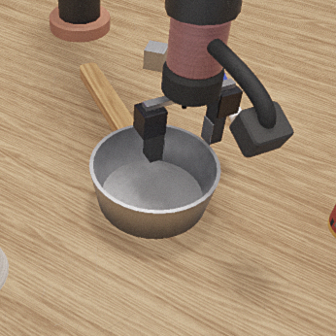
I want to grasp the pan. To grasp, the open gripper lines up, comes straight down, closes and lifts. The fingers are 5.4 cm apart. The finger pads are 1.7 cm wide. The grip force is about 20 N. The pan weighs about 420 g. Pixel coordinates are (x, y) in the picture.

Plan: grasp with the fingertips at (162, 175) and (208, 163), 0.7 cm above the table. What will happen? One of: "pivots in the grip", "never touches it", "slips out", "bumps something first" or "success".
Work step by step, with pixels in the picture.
Way in: clear.
The fingers overlap it by 3.9 cm from their tips.
Width at the pads: 1.6 cm
Once gripped, the pads press on it about 20° from head-on.
Weight: about 420 g
Center of mass: (148, 177), 5.5 cm horizontally from the middle of where it's gripped
That's more twist than the pads can resist.
Answer: pivots in the grip
